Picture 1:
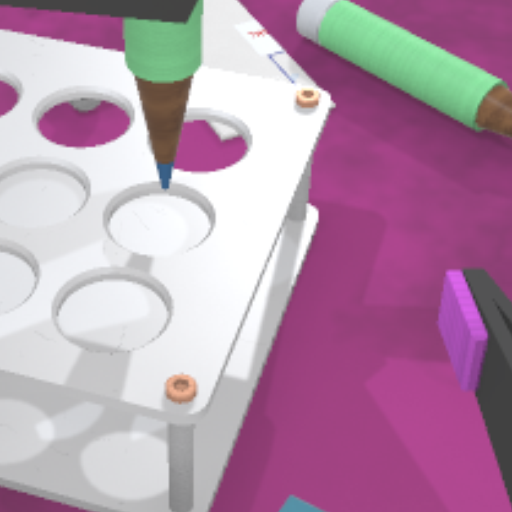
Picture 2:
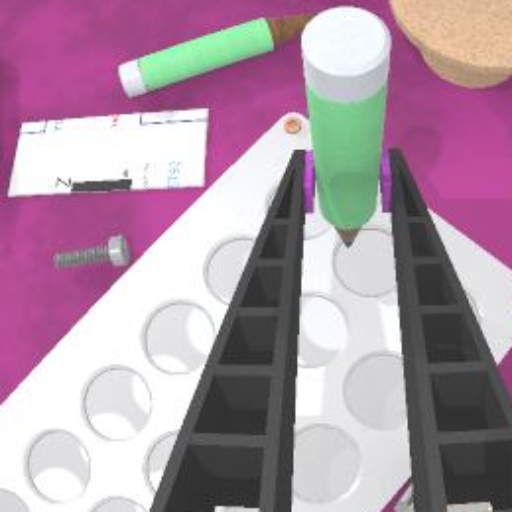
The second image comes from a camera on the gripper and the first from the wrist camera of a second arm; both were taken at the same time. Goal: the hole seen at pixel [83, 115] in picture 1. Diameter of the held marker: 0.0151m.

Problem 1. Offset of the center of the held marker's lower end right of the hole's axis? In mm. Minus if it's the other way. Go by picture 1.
17.6
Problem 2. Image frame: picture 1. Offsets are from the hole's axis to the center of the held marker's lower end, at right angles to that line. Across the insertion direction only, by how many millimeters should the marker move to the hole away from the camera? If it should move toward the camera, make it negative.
+29.1 mm
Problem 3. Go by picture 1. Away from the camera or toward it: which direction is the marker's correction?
Away from the camera.
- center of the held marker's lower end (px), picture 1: (165, 187)
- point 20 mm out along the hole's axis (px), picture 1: (78, 41)
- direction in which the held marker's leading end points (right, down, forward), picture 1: [0.01, 0.69, 0.72]
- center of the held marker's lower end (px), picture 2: (348, 245)
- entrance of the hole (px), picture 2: (240, 269)
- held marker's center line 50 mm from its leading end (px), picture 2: (347, 171)
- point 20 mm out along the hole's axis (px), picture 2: (229, 247)
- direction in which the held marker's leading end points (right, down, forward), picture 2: [-0.02, 0.45, 0.90]
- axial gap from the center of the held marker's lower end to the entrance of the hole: 1.8 mm
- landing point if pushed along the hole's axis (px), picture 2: (348, 247)
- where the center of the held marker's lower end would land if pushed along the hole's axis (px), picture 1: (165, 193)
